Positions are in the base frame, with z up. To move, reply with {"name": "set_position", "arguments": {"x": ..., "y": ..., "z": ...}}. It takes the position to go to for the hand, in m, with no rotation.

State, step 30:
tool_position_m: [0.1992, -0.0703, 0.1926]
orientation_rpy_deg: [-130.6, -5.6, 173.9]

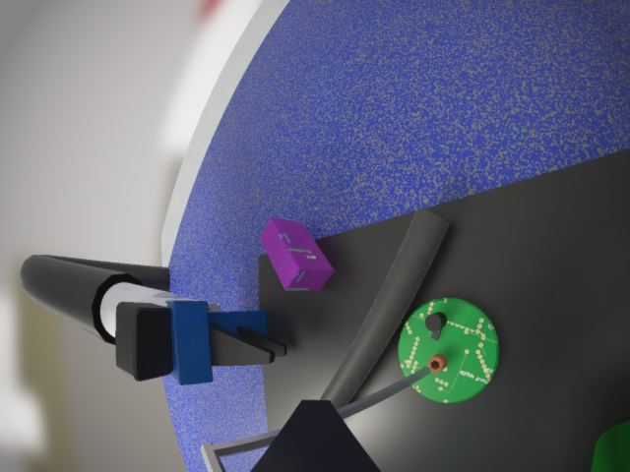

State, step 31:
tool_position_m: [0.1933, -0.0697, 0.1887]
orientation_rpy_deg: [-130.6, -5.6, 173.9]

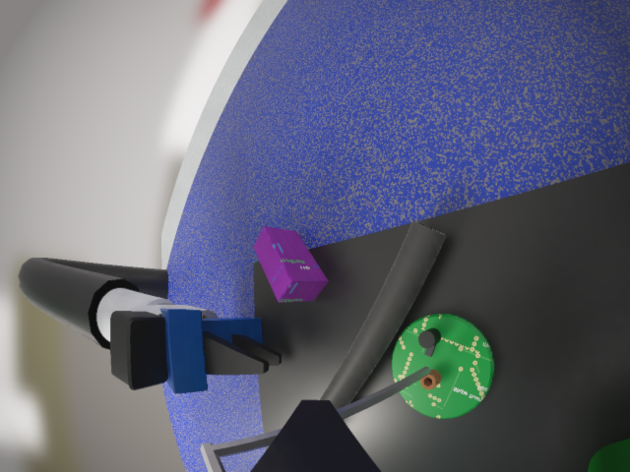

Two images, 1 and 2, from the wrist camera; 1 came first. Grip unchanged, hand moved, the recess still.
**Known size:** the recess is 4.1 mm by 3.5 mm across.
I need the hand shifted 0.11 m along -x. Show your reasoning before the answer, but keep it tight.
Now at [0.1933, -0.0697, 0.1887]
Move by [-0.1100, 0.0000, 0.0000]
x: 0.1933 - 0.1100 = 0.0833
y: -0.0697 + 0.0000 = -0.0697
z: 0.1887 + 0.0000 = 0.1887
=> {"name": "set_position", "arguments": {"x": 0.0833, "y": -0.0697, "z": 0.1887}}
